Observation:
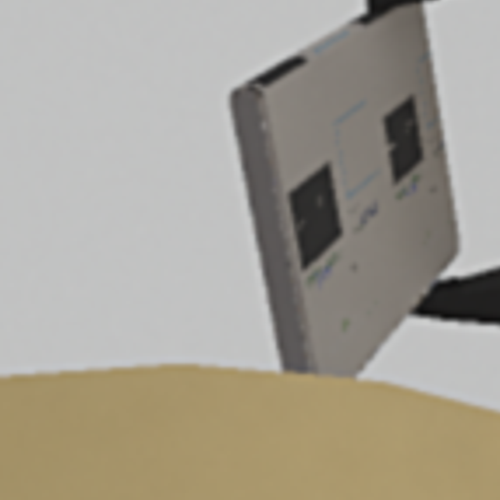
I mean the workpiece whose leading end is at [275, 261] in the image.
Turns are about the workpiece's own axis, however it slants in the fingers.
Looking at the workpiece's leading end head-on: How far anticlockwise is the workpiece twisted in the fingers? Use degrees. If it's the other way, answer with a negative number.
4.2
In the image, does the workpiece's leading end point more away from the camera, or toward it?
toward
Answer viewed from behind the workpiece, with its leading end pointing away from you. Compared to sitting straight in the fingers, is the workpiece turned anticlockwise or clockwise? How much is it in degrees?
clockwise, 4.2°
